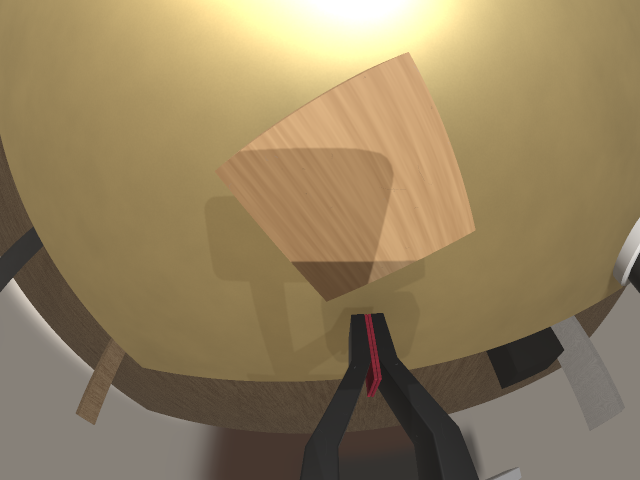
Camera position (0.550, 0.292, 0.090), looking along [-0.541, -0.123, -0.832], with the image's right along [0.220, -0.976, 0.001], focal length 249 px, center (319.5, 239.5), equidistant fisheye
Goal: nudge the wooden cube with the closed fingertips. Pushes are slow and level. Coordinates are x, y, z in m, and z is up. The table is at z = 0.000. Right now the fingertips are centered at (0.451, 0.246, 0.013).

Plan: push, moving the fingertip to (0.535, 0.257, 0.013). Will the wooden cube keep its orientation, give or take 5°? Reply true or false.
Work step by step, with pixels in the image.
The push goes from (365, 326) to (412, 166).
In the image, it goes mostly up.
The center of mass is at (350, 168). Projected to the push's height, it's at (347, 159).
The push's line passes right of the center of mass.
Pushing up, right of the center of mass, turns it counterclockwise.
Answer: false

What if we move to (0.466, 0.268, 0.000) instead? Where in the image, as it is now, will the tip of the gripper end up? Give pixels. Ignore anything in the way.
(329, 284)

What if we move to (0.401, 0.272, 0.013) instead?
(300, 365)

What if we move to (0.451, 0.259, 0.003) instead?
(339, 310)

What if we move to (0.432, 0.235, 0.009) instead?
(369, 342)
